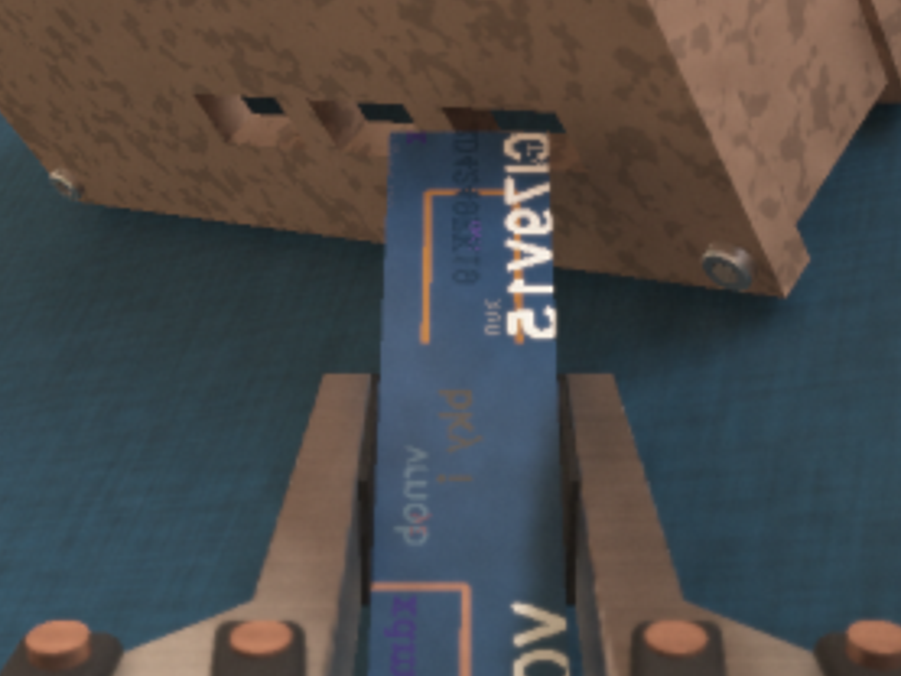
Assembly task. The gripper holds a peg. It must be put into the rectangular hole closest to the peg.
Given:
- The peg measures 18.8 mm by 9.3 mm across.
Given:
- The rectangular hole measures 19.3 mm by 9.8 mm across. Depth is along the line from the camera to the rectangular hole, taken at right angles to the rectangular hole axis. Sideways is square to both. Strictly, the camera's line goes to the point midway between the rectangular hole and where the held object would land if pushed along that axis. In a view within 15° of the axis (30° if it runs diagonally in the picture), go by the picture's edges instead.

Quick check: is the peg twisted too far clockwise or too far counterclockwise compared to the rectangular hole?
clockwise
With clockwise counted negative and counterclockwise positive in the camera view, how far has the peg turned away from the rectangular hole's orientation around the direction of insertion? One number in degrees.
-29°
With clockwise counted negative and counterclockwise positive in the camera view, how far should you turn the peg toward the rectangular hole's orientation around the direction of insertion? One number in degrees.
+29°
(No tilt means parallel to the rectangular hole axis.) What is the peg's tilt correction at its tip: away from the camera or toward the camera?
The tip needs 19° toward the camera.
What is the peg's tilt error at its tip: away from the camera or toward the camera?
The tip is off by 19° away from the camera.
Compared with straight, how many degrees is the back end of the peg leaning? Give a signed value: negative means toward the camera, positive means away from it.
-19°
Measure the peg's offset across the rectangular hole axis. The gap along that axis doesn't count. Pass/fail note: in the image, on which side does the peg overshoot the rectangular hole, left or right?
Left
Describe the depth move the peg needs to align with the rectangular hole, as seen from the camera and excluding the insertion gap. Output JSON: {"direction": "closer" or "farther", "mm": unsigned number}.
{"direction": "farther", "mm": 2.4}
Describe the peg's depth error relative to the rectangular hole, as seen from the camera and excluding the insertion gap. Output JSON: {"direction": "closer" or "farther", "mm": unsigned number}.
{"direction": "closer", "mm": 2.4}
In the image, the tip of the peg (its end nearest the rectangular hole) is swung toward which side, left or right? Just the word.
left
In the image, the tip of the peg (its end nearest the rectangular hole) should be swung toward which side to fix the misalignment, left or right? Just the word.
right
